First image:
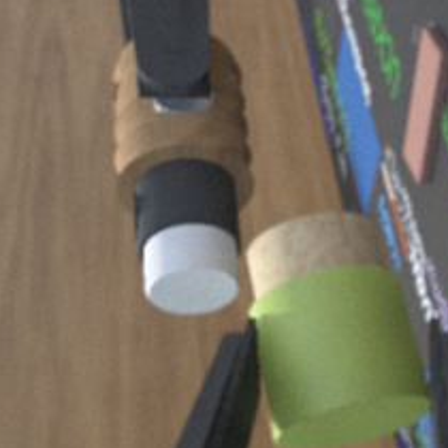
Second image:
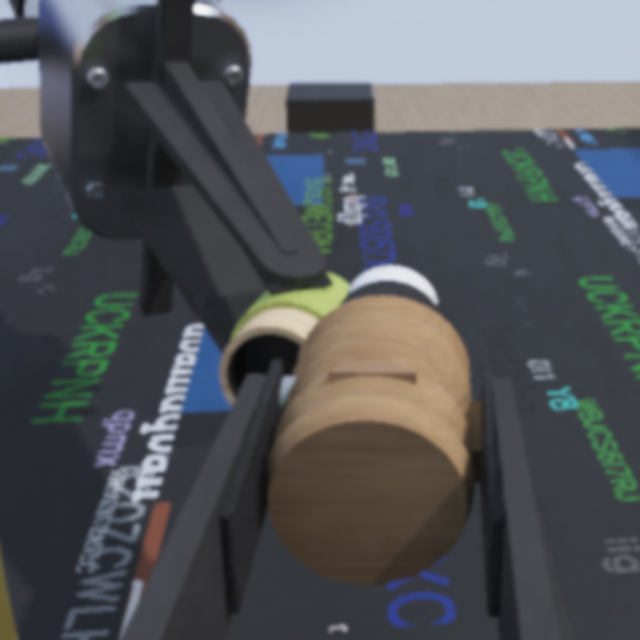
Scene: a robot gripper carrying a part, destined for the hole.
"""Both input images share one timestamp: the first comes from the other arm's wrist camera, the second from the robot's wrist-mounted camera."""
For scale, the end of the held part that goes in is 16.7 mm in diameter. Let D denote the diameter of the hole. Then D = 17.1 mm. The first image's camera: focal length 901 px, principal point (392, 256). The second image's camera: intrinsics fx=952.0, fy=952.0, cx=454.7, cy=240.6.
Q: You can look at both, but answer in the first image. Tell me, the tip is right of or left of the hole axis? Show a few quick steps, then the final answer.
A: Tip at (193, 291), hole at (312, 244)
Gap along the axis ≈ 5.2 mm
Pushed straight in, it lands at (198, 317)
Its miss has a component of 126.4 px left
Scale that way ≈ 5.9 px/mm
Offset = 126.4 / 5.9 = 21.4 mm
Final answer: left

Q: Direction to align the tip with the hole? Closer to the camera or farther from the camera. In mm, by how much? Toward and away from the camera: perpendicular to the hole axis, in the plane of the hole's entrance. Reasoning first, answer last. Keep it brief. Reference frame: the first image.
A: The first image: tip at (193, 291), hole at (312, 244)
The second image: tip at (391, 307), hole at (273, 378)
Let g be the gap along the axis, d the offset away from the first image's camera, and s the offset to the right in the first image
s ≈ -21.4 mm
In the first image it looks -3.3 mm out along the axis: 0.9 g - 0.43 d - 0.03 s = -3.3
In the second image it looks 9.7 mm across the axis (right is positive): 0.91 d + 0.41 s = 9.7
Solving: g = 5.3 mm, d = 20.3 mm
Final answer: closer, 20.3 mm

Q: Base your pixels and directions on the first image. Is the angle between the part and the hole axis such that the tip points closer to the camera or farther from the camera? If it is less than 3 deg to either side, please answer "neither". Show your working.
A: Tip at (193, 291)
30 mm back along its center line: (185, 164)
If it were straight, that would be at (169, 153)
The difference has a component of 11.3 px farther from the camera
At about 2.76 px/mm, that's 11.3 / 2.76 = 4.1 mm
Its back end leans asin(4.1 / 30) = 8° that way, so its tip points closer to the camera
Final answer: closer
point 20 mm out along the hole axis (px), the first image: (288, 142)
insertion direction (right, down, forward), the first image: [0.25, 0.88, -0.40]
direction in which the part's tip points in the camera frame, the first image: [0.18, 0.83, -0.53]
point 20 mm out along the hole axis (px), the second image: (239, 426)
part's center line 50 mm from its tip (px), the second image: (371, 475)
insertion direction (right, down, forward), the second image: [0.11, -0.27, 0.96]
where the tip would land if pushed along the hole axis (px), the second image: (396, 298)
